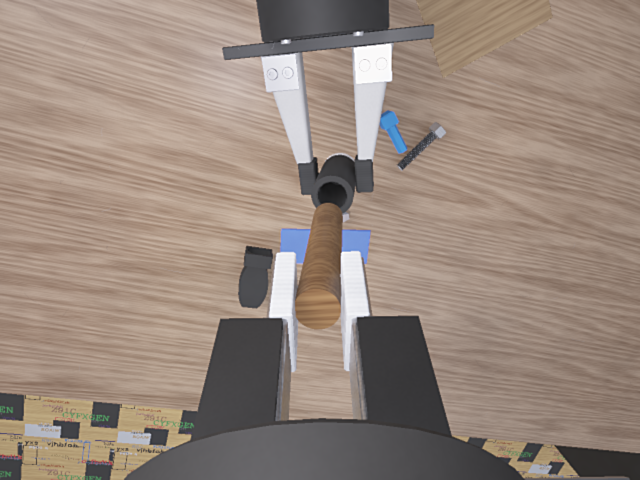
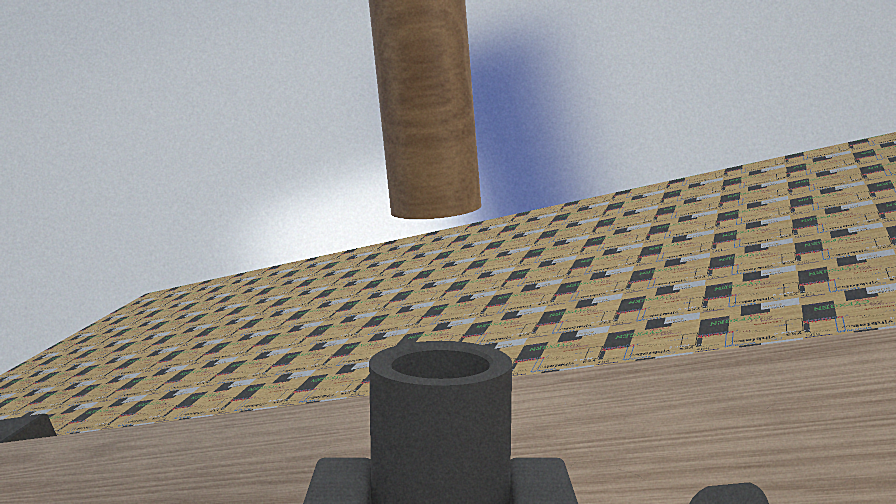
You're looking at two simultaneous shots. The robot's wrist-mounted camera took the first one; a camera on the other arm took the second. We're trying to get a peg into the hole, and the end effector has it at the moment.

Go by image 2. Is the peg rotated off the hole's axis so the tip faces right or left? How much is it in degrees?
5.1° right
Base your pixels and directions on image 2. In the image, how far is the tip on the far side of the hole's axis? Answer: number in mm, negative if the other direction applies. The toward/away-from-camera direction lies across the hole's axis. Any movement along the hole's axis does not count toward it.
1.5
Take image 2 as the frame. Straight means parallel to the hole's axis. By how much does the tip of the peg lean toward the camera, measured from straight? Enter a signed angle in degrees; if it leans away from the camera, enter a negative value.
-3.6°
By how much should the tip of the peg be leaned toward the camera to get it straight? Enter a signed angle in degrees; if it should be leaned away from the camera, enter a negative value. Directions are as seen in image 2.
3.6°
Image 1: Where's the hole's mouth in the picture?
[332, 196]
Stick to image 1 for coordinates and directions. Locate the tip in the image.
[328, 217]
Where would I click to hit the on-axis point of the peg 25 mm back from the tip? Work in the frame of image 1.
[325, 237]
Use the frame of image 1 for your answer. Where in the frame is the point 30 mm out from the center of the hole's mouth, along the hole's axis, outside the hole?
[324, 219]
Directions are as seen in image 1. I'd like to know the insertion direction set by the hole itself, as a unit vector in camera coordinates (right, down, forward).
[0.14, -0.45, 0.88]
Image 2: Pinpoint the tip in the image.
[436, 209]
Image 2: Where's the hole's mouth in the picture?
[440, 361]
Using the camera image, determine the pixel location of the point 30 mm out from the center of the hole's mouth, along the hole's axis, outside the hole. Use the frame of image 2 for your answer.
[440, 166]
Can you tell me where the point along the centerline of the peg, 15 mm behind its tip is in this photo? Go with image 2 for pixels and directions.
[426, 109]
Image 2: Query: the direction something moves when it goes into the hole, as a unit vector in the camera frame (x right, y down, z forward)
[0.00, 0.98, 0.18]
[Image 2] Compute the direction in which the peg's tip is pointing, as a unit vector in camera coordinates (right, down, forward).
[0.09, 0.97, 0.24]
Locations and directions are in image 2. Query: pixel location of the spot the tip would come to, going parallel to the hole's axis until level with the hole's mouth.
[436, 358]
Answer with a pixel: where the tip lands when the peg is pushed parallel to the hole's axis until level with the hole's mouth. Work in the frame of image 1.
[333, 198]
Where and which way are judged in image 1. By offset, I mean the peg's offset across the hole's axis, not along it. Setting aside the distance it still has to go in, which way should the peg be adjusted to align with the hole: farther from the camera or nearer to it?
Nearer
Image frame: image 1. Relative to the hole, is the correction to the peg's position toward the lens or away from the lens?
Toward the lens
